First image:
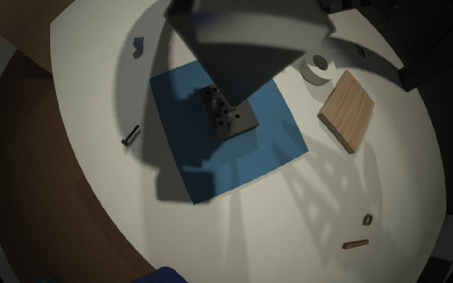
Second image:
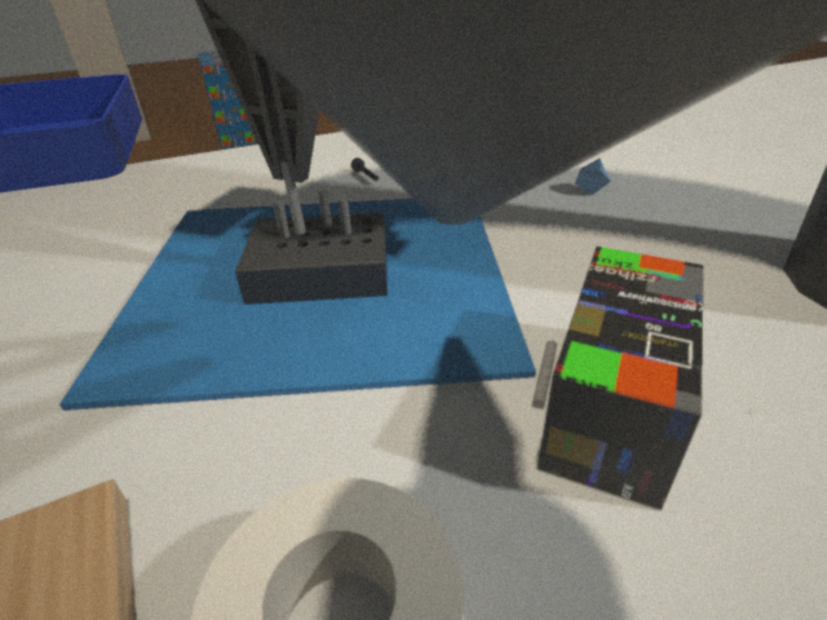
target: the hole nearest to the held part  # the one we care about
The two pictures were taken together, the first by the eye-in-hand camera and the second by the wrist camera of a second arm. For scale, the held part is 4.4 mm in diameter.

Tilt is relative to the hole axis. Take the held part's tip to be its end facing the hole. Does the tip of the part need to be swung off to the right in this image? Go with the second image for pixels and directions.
No.
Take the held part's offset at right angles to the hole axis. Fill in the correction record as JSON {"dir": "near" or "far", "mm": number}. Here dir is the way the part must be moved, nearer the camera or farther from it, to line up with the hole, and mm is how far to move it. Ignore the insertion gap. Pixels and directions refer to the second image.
{"dir": "near", "mm": 2}
